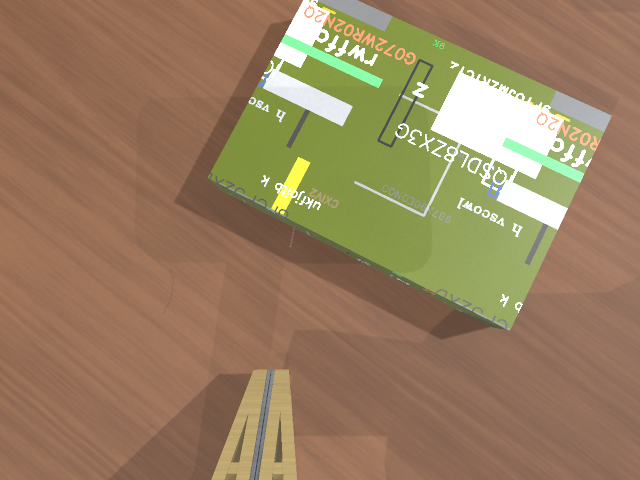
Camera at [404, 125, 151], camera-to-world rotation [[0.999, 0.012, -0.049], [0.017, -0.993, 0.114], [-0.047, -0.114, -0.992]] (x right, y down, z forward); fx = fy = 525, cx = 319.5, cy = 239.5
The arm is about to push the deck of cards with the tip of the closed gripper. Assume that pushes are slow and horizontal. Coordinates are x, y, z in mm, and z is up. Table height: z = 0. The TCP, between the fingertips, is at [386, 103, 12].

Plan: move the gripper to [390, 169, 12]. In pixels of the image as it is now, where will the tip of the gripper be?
[296, 136]

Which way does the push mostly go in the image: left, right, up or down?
up

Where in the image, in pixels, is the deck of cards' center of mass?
[403, 156]

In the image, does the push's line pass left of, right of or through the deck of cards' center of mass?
Left of it

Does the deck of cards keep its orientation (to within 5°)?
No.

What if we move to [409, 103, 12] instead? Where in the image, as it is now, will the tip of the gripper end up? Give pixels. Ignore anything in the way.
[361, 386]
